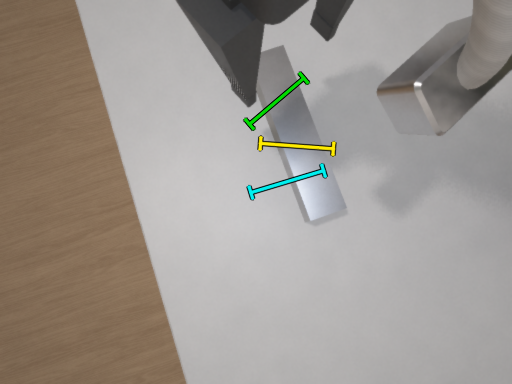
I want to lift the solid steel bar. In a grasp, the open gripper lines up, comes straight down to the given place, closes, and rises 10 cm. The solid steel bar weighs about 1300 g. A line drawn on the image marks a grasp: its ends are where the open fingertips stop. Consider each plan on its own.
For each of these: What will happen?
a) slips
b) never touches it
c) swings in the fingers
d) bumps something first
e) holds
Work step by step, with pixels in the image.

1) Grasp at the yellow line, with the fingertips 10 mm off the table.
Open fingertips: (260, 143) and (333, 148)
Way in: clear.
The fingers overlap it by 21 mm from their tips.
Width at the pads: 43 mm
Once gripped, the pads press on it about 25° from head-on.
Weight: about 1300 g
Center of mass: (294, 134), 9 mm horizontally from the middle of where it's gripped
That's more twist than the pads can resist.
Answer: c

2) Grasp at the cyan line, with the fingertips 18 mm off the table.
Open fingertips: (250, 192) and (323, 170)
Way in: a finger hits the solid steel bar at (324, 157).
Answer: d
